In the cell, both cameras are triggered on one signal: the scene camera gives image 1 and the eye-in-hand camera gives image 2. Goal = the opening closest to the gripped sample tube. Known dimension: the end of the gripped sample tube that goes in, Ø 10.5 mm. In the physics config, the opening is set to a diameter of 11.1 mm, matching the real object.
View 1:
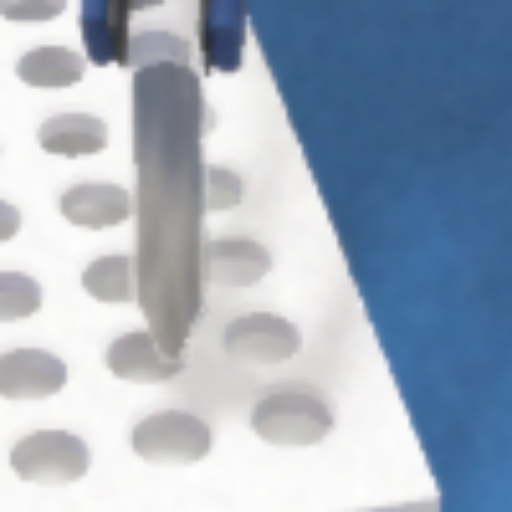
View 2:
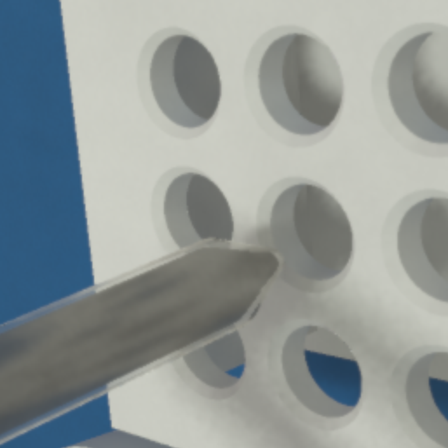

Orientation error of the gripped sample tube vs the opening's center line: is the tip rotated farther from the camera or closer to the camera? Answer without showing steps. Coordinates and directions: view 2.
Farther
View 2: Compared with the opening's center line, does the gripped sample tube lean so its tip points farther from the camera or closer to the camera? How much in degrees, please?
3° farther
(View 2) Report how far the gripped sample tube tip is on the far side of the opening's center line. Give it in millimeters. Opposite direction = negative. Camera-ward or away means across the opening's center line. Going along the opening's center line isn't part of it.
4.2
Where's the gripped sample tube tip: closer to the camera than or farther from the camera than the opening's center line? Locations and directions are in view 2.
Farther
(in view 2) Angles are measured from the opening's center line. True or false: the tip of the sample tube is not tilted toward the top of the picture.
False
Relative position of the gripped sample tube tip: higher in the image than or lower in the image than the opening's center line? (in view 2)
Lower
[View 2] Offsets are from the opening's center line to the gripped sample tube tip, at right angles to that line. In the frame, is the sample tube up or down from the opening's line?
It's down from the line in the frame.
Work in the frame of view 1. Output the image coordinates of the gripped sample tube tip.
[171, 357]
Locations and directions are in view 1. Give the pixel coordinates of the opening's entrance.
[145, 351]
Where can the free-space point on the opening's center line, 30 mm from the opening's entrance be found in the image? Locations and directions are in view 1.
[143, 185]
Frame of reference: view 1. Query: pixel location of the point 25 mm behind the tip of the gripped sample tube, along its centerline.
[168, 212]
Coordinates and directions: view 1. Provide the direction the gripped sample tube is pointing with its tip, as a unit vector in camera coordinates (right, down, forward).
[0.03, 0.85, 0.53]
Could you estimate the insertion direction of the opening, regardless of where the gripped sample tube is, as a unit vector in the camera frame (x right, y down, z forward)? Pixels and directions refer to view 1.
[0.02, 0.82, 0.58]
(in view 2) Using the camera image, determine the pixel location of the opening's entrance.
[303, 235]
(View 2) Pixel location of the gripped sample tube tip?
[274, 259]
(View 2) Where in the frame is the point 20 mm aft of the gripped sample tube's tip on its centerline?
[155, 313]
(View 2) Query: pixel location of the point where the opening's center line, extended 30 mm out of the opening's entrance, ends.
[104, 314]
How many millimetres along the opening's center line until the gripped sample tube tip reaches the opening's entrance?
1.2 mm
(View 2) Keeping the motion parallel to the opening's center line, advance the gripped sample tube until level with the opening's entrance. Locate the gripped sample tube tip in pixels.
[281, 256]
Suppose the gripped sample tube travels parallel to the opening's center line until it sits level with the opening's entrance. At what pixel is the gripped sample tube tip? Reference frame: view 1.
[171, 363]
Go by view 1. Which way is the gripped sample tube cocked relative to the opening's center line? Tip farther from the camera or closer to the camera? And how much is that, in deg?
3° closer
